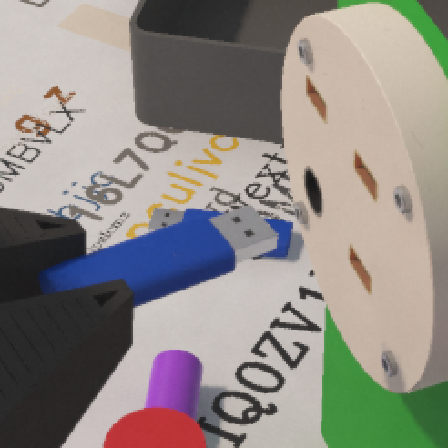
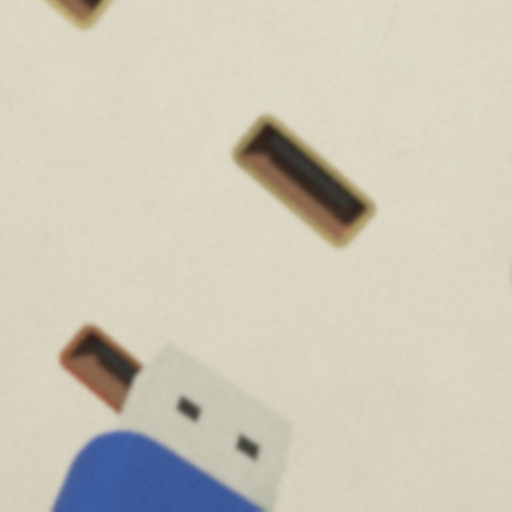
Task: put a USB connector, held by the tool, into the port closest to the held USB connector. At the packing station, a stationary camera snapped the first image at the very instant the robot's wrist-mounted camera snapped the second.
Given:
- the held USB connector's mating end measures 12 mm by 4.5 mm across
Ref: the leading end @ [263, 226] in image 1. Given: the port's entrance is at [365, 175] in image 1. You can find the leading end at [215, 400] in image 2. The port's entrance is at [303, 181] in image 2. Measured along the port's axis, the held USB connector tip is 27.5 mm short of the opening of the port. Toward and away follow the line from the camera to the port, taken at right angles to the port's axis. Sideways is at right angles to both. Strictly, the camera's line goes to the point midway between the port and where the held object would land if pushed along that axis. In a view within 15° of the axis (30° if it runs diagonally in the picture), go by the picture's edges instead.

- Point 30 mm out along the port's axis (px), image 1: [245, 205]
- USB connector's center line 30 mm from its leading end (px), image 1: [147, 267]
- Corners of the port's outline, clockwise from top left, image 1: [355, 151], [376, 184], [375, 200], [354, 167]
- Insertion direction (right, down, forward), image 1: [0.93, -0.23, 0.30]
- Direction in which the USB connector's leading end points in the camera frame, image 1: [0.83, -0.30, 0.47]
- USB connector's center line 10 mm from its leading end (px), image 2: [188, 487]
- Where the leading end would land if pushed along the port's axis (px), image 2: [331, 238]
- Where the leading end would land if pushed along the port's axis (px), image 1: [374, 198]
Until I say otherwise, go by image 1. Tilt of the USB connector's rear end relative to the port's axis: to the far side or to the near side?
Near side
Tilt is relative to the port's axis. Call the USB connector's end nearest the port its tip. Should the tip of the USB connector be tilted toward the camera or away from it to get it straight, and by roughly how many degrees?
Toward the camera, 11°
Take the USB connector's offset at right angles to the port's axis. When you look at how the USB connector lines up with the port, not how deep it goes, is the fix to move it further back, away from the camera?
Yes
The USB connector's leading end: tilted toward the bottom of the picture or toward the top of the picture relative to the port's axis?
Up
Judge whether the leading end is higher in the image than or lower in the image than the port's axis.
Lower
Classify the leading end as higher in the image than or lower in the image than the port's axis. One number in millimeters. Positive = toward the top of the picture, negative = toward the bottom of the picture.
-5.7
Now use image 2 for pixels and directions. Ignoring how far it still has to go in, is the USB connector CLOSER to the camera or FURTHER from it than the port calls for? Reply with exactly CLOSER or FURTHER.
FURTHER
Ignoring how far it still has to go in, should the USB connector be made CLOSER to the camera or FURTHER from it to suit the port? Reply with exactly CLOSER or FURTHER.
CLOSER
